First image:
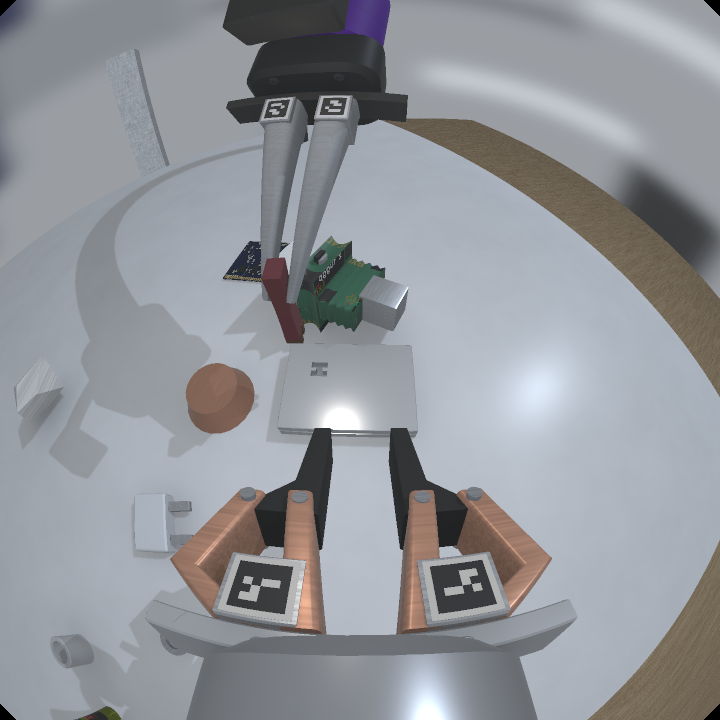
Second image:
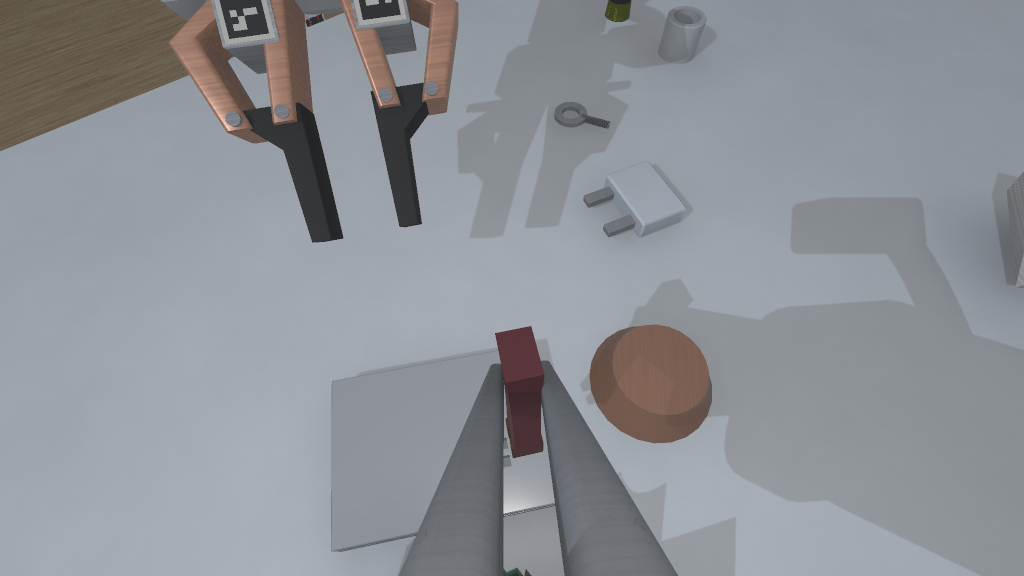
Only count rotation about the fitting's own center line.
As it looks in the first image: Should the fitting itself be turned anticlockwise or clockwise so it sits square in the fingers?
Clockwise
